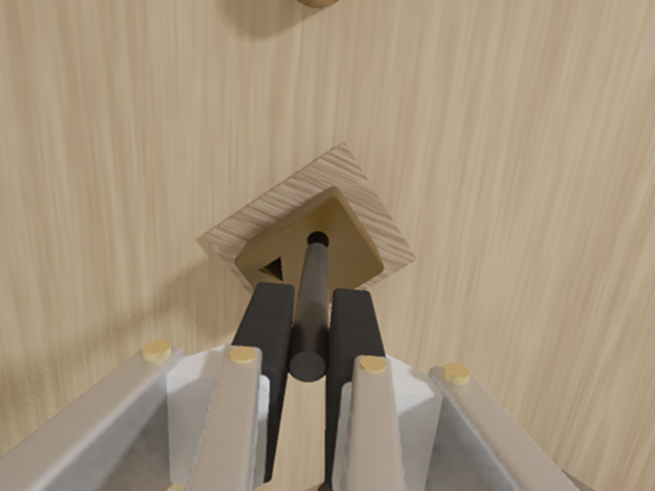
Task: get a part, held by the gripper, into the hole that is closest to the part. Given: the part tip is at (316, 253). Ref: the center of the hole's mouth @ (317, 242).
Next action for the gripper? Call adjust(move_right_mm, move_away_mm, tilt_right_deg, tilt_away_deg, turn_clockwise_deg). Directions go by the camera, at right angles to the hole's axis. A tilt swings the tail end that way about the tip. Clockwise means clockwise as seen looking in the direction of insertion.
adjust(0.0, 0.0, 0, 0, 0)
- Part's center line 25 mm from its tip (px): (315, 274)
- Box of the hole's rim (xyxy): [306, 231, 329, 253]
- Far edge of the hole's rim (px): (316, 253)
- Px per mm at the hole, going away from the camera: 2.0
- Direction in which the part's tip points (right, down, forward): [0.00, -0.30, 0.96]
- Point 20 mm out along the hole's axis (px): (316, 255)
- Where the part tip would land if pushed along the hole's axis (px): (317, 242)
